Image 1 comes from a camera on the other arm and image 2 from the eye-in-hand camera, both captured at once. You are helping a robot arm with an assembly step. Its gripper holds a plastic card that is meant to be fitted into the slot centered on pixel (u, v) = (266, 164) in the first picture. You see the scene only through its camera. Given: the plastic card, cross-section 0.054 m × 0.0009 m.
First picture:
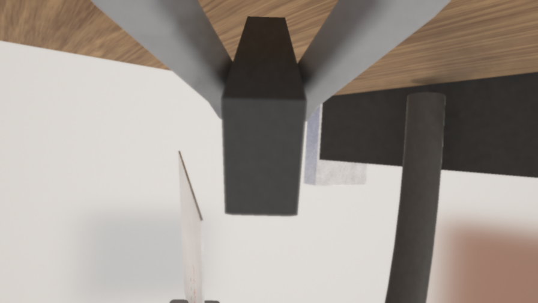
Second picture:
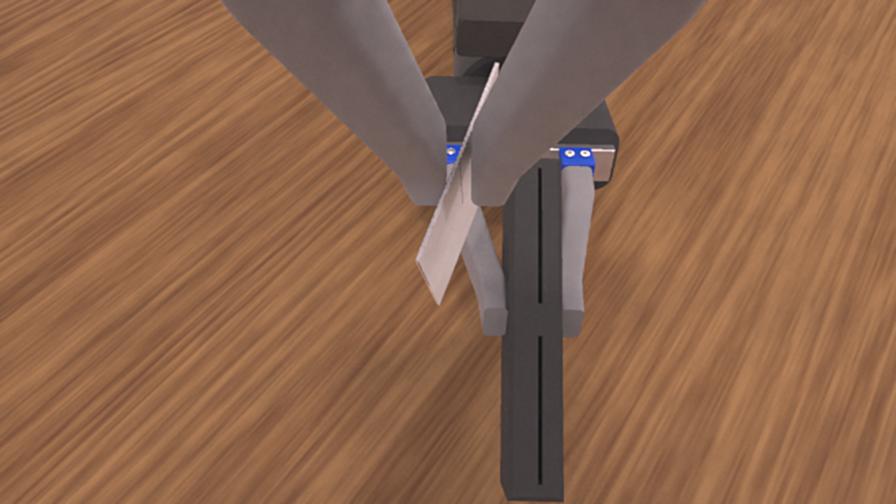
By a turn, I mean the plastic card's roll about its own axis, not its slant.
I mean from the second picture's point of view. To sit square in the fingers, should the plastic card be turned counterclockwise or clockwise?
Counterclockwise
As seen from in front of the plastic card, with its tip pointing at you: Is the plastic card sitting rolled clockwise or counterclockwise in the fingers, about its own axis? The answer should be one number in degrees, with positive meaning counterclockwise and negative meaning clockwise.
+20
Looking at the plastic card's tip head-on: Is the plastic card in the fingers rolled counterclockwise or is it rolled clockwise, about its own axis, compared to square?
Counterclockwise
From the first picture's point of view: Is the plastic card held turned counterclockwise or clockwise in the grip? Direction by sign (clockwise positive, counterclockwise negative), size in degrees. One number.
-20
